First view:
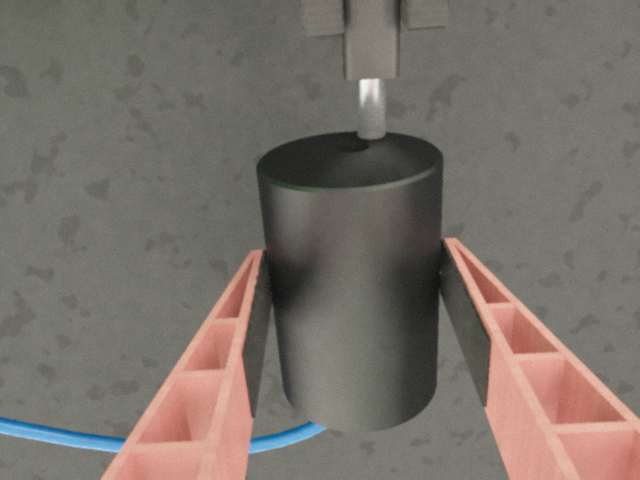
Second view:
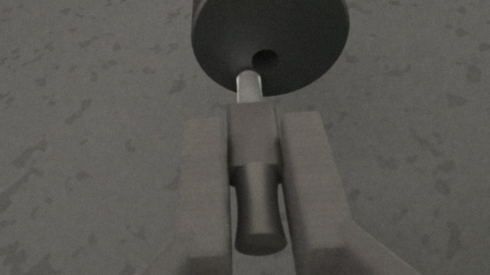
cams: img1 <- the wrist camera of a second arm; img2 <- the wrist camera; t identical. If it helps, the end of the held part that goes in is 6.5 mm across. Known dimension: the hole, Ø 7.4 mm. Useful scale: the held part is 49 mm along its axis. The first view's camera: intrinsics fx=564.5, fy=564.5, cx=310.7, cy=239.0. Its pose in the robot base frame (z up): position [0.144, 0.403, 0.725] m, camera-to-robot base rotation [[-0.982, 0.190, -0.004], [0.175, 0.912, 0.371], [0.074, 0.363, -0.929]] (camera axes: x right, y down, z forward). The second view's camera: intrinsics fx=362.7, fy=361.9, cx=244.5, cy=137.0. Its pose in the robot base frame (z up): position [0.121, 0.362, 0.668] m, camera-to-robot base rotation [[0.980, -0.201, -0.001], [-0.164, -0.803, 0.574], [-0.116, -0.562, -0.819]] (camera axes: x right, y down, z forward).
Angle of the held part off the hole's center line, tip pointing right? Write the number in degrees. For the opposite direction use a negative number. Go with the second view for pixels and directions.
1
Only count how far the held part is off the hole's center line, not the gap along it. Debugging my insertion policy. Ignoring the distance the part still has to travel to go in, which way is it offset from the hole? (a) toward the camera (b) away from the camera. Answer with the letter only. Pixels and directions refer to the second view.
b
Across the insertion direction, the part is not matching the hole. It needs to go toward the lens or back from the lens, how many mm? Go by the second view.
Toward the lens, 4.8 mm.
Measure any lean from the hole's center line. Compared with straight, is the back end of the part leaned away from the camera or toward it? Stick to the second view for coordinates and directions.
Toward the camera
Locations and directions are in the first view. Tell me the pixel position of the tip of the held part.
(371,135)
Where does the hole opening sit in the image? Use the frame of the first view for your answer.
(352,147)
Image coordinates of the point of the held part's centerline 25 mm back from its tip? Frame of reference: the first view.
(370,21)
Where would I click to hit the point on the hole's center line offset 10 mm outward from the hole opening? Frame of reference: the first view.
(350,103)
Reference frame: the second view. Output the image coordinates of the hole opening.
(265,60)
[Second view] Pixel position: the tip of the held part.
(248,79)
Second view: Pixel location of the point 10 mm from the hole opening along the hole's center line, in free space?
(269,86)
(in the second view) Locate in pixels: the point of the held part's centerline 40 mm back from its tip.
(257,205)
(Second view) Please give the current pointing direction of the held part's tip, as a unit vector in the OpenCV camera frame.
[-0.04, -0.75, 0.66]
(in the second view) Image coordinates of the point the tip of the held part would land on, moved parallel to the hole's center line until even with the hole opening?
(248,76)
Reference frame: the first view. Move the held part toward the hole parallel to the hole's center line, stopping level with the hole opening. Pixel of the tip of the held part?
(371,139)
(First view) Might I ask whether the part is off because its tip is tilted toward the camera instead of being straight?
No
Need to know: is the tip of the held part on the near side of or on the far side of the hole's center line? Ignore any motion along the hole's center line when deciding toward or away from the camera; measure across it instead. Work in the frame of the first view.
far side
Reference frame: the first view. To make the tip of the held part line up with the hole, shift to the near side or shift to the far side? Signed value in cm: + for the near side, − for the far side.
0.55
